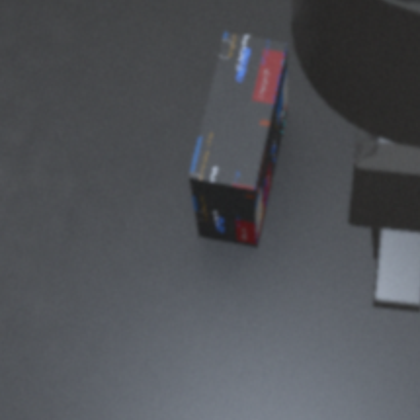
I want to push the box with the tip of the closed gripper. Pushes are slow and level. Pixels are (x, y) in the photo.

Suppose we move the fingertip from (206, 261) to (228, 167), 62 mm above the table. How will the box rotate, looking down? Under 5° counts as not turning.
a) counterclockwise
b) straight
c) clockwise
b
